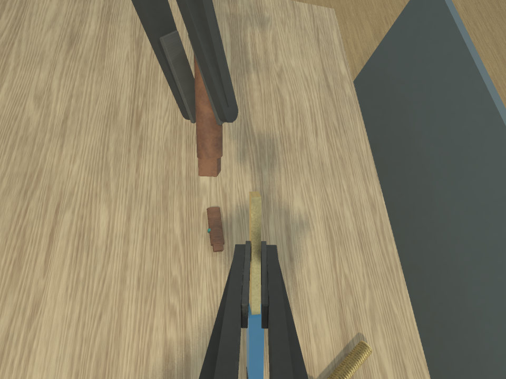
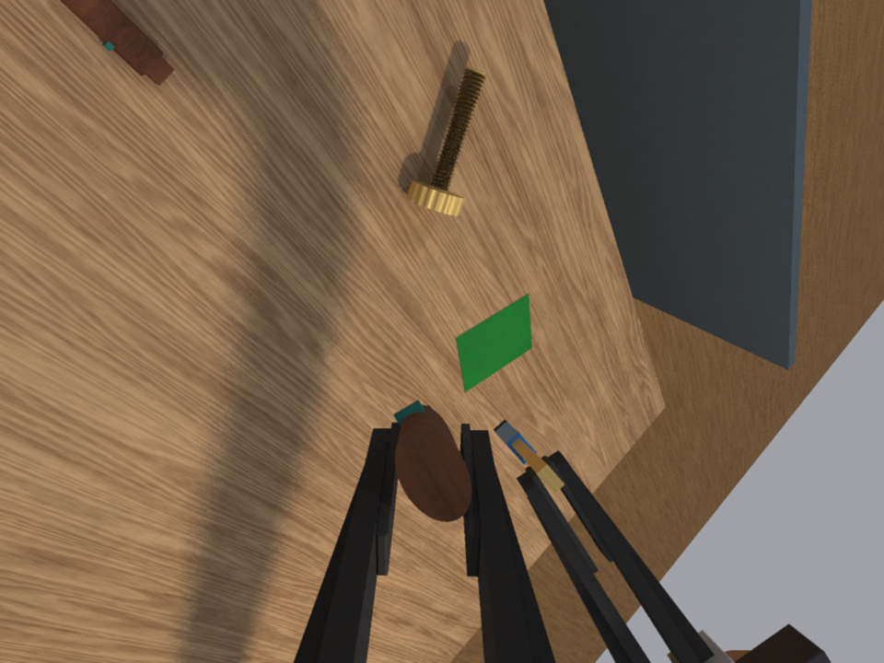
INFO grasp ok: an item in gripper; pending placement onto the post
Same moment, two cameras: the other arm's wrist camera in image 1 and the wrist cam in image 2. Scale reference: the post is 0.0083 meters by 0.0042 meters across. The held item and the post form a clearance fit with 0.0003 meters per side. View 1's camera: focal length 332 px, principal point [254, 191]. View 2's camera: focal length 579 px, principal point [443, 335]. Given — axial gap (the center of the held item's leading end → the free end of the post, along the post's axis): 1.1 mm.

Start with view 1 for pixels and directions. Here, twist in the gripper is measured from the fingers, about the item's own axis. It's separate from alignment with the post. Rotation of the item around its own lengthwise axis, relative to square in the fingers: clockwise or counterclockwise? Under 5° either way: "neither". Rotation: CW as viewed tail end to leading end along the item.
Counterclockwise
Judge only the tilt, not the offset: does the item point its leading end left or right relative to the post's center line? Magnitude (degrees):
1° left
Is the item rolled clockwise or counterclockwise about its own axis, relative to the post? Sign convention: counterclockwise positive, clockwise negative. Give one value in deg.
-11
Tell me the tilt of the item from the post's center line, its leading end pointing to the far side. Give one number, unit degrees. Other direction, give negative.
1
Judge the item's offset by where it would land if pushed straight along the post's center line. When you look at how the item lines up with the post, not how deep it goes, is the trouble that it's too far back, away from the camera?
Yes
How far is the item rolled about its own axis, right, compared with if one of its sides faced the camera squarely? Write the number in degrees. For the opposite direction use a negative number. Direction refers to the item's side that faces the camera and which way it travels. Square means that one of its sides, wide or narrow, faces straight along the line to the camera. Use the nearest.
-11
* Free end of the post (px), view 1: [255, 194]
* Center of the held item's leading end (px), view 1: [210, 173]
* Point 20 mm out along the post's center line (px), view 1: [255, 148]
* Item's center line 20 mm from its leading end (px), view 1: [209, 135]
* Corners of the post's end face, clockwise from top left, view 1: [249, 191], [258, 191], [261, 196], [251, 197]
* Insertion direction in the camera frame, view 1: [0.00, 0.96, 0.29]
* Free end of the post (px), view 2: [550, 478]
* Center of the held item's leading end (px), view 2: [427, 431]
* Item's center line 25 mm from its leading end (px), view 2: [428, 443]
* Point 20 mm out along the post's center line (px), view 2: [565, 494]
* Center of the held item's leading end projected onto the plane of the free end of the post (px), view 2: [427, 431]
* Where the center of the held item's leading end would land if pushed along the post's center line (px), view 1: [210, 175]
